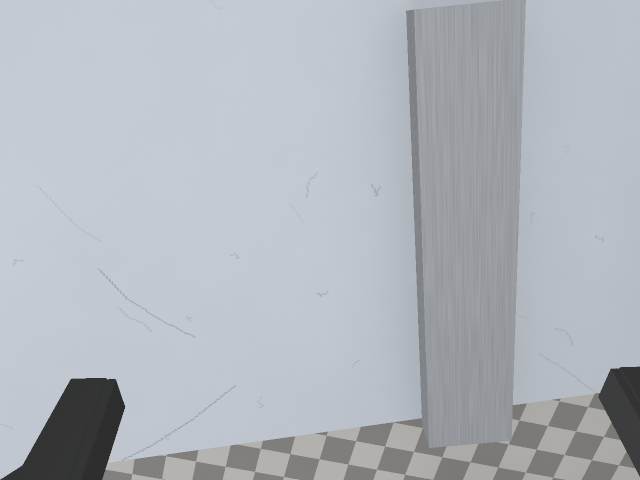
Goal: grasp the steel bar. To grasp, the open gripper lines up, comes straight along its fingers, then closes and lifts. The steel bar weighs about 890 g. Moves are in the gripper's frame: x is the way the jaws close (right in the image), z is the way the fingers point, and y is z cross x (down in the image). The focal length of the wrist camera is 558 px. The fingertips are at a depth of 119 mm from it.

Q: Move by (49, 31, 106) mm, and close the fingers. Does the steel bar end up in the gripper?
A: Yes

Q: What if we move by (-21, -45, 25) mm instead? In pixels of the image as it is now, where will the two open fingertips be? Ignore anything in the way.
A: (0, 146) and (511, 137)
